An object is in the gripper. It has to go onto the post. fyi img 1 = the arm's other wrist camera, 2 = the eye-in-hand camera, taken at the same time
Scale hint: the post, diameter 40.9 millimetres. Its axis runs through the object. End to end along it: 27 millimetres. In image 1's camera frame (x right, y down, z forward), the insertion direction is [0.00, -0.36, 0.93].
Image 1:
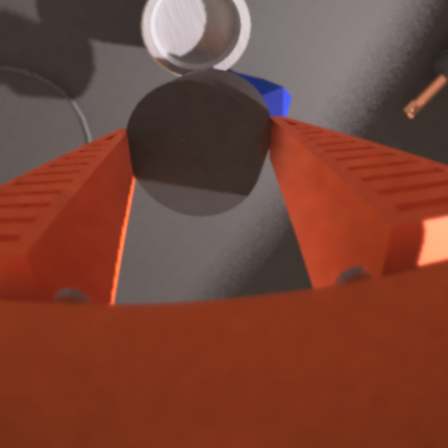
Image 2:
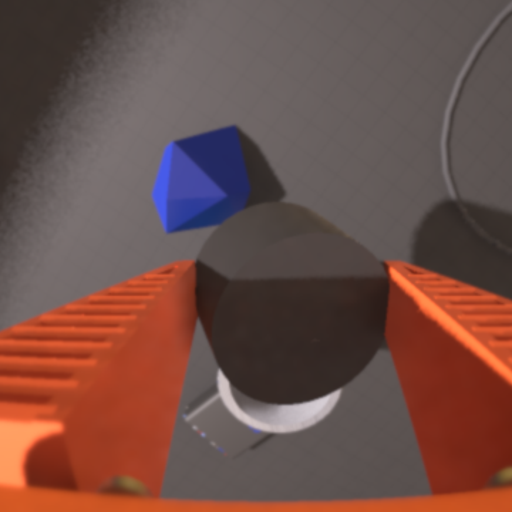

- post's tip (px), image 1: (196, 25)
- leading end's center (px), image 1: (212, 128)
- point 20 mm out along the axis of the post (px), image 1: (196, 28)
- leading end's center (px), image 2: (271, 280)
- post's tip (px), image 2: (281, 384)
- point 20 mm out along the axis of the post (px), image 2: (282, 420)
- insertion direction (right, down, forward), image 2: [0.00, -0.38, 0.92]
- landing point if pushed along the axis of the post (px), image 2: (271, 272)
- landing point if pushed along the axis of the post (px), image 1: (211, 122)
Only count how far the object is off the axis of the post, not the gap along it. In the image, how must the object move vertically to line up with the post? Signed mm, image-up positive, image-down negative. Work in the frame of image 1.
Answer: +38 mm
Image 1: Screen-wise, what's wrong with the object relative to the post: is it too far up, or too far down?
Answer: It's too far down on the screen.
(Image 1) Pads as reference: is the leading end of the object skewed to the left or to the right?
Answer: right
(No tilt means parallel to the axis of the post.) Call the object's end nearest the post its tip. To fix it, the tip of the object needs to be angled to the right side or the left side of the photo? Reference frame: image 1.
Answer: It needs to be angled to the left side.
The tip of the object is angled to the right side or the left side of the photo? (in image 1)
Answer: It is angled to the right side.
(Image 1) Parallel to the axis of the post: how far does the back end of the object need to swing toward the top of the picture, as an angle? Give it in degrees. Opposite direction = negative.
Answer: -1
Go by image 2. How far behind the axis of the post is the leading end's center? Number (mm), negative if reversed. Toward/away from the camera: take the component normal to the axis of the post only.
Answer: -38
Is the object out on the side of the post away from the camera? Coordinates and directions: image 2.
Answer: No
